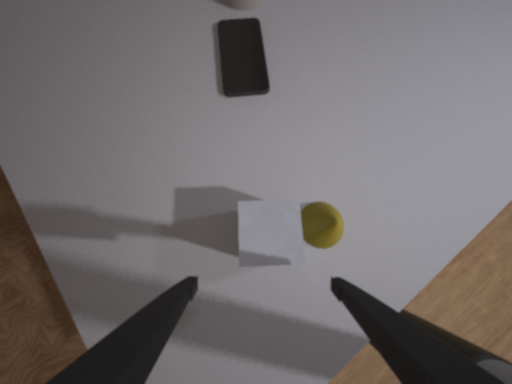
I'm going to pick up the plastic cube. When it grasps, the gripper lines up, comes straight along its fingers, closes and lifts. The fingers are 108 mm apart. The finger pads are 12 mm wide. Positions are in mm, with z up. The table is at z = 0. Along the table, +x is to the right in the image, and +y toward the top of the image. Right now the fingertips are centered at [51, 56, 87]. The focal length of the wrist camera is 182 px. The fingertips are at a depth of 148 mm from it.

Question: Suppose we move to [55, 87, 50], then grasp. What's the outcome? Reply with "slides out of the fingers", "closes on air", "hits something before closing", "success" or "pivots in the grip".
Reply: success

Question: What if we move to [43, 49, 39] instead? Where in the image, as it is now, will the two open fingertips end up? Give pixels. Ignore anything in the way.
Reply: [203, 278] and [305, 279]

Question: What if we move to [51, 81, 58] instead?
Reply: [208, 248] and [316, 249]

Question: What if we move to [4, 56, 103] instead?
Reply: [125, 288] and [275, 289]

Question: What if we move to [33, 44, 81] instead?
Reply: [176, 297] and [307, 298]
